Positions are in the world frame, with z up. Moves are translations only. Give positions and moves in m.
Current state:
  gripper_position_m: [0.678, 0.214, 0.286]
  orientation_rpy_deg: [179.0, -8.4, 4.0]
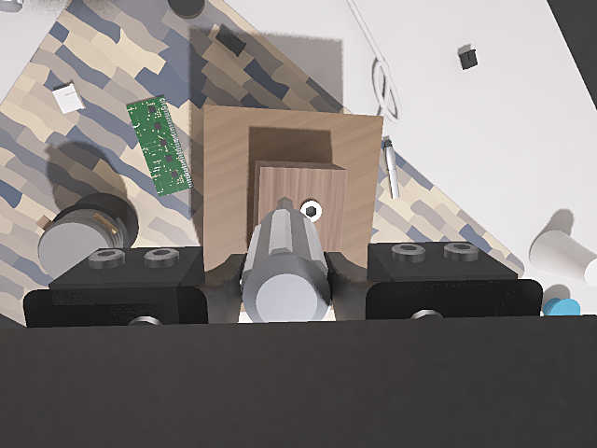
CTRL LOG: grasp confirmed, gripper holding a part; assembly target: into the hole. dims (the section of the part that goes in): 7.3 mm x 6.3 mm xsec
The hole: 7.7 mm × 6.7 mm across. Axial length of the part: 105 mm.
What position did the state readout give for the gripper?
[0.678, 0.214, 0.286]
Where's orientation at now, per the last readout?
[179.0, -8.4, 4.0]
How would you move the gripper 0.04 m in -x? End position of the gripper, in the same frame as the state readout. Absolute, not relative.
[0.638, 0.214, 0.286]
